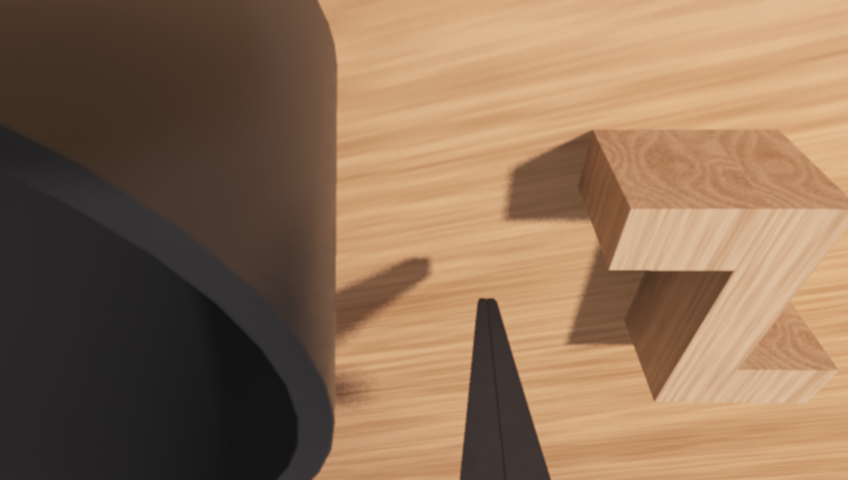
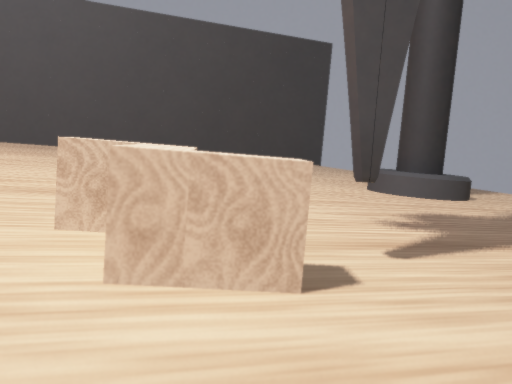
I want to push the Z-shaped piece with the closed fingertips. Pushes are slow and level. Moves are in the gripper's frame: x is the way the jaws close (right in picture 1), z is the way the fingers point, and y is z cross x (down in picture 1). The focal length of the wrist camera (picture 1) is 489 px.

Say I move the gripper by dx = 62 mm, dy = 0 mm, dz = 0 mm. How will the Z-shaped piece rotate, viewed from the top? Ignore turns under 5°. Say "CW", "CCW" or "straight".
straight
